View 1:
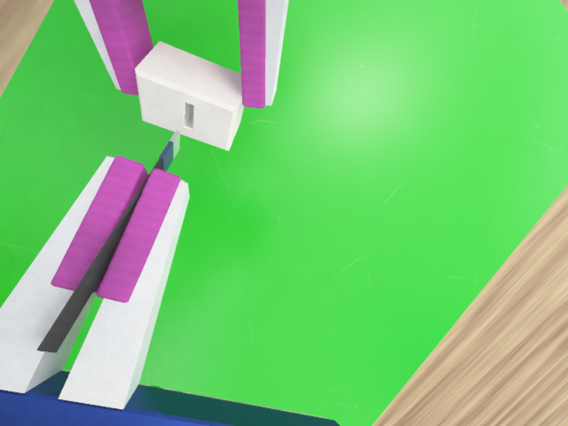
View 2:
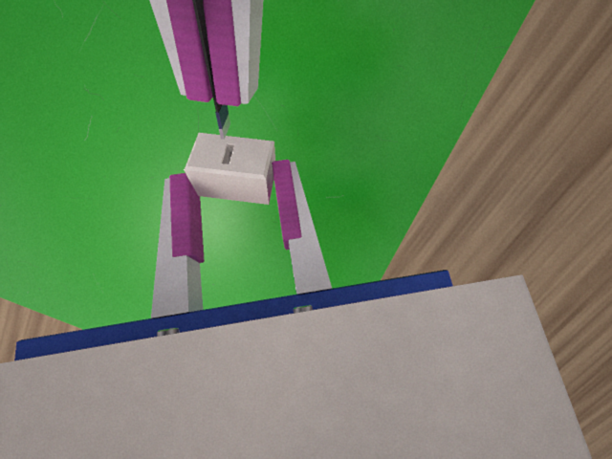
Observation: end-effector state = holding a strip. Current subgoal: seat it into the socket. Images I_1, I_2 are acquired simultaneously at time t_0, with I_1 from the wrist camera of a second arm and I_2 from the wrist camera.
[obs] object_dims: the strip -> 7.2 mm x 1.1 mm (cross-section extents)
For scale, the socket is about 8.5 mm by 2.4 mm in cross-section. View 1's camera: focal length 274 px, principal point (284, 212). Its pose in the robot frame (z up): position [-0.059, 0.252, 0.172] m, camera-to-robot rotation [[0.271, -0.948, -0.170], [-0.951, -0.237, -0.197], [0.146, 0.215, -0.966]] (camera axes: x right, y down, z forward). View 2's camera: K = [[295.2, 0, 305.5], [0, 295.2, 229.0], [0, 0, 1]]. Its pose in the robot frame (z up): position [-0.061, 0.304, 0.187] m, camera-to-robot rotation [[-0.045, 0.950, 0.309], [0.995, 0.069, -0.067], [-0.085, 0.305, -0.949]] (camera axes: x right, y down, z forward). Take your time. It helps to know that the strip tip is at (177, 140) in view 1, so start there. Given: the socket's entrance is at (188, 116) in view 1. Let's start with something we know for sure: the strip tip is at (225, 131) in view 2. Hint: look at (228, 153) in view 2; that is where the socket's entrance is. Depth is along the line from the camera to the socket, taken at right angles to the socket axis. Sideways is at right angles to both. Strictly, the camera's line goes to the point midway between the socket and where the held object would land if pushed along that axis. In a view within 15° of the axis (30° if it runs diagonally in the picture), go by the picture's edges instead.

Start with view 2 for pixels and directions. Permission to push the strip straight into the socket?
No. Tilt the strip's rear end 3 degrees left, pivoting on its tip. Turn it 2 degrees counterclockwise, as seen from its rear end. Shift the strip 1.1 mm left and 2.1 mm to the near side. Then slide it straight in.
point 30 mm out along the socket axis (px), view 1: (140, 199)
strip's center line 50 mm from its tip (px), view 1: (60, 330)
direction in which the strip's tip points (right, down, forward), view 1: [0.21, -0.82, 0.54]
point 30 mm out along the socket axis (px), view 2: (205, 69)
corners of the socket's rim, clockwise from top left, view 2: (227, 143), (234, 144), (228, 163), (221, 162)
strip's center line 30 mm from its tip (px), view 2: (206, 29)
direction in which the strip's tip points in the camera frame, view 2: [-0.09, 0.49, 0.87]
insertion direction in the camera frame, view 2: [-0.05, 0.47, 0.88]
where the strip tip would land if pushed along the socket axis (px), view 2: (230, 148)
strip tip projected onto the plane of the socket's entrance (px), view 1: (187, 122)
